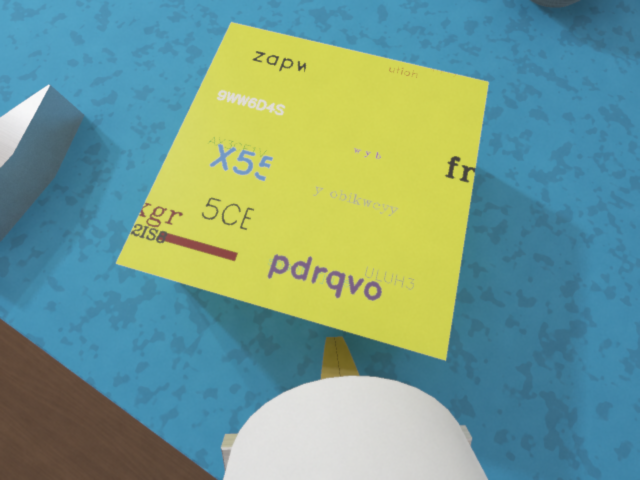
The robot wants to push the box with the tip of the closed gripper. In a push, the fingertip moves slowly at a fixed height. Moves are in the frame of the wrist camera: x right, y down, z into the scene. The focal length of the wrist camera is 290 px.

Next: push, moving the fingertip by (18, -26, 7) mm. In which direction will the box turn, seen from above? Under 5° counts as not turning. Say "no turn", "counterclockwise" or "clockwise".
counterclockwise
